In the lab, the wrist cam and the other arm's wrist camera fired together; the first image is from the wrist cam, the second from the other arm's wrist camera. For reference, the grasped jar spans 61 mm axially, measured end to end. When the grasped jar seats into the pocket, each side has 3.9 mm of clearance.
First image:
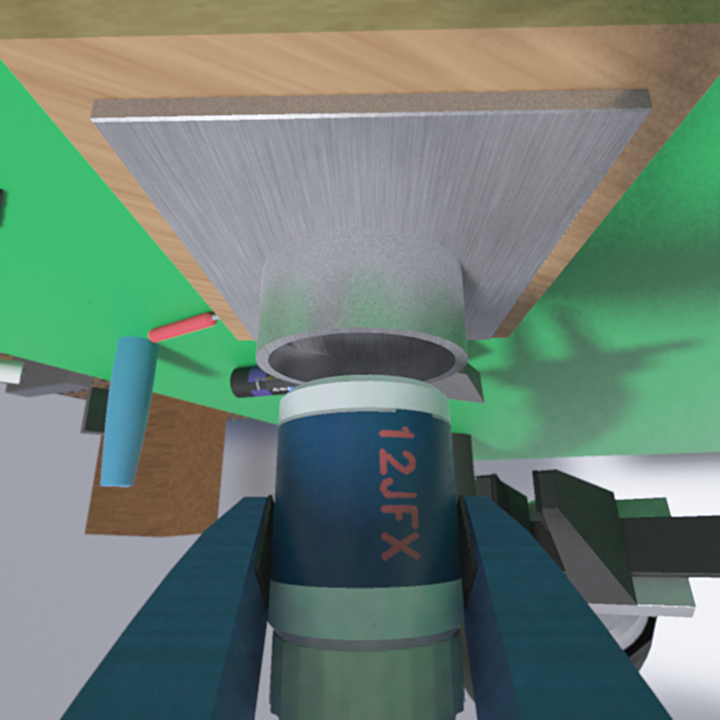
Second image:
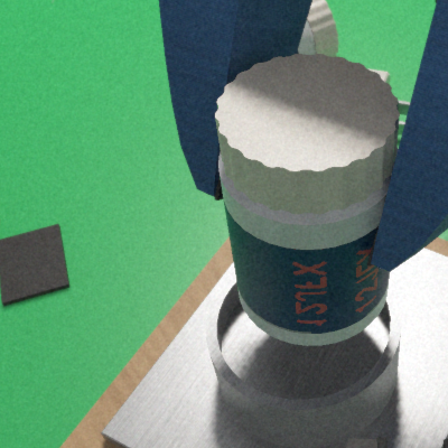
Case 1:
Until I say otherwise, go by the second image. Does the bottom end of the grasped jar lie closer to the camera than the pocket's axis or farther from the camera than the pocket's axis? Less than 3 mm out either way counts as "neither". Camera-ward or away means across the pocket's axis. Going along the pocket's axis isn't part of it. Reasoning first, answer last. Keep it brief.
The second image: leading end at (313, 286), pocket at (303, 320)
The first image: leading end at (364, 397), pocket at (361, 365)
Let g be the gap along the axis, d the offset away from the second image's camera, and s the offset to the right in the second image
s ≈ 3.6 mm
In the second image it looks 8.5 mm out along the axis: 0.55 g + 0.84 d - 0.01 s = 8.5
In the first image it looks 7.7 mm out along the axis: 0.96 g - 0.24 d - 0.17 s = 7.7
Solving: g = 9.6 mm, d = 3.9 mm
=> farther

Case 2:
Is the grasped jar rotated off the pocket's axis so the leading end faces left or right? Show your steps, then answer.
Leading end at (313, 286)
50 mm back along its center line: (309, 146)
If it were straight, that would be at (302, 151)
The difference has a component of 7.2 px right
At about 4.64 px/mm, that's 7.2 / 4.64 = 1.6 mm
Its tail end leans asin(1.6 / 50) = 2° that way, so its leading end points left
=> left

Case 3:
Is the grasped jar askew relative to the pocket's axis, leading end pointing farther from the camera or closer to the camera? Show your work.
Leading end at (313, 286)
50 mm back along its center line: (309, 146)
If it were straight, that would be at (302, 151)
The difference has a component of 4.6 px farther from the camera
At about 3.23 px/mm, that's 4.6 / 3.23 = 1.4 mm
Its tail end leans asin(1.4 / 50) = 2° that way, so its leading end points closer to the camera
=> closer

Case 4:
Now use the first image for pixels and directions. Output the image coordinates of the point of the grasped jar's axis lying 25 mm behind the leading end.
(365, 506)

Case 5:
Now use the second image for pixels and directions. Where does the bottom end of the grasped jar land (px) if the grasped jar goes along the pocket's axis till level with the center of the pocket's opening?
(315, 306)

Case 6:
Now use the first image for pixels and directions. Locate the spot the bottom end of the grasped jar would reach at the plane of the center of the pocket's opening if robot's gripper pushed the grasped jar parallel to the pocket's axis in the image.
(364, 359)

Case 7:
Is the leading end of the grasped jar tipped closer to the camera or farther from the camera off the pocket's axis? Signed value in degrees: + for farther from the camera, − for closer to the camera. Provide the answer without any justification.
2
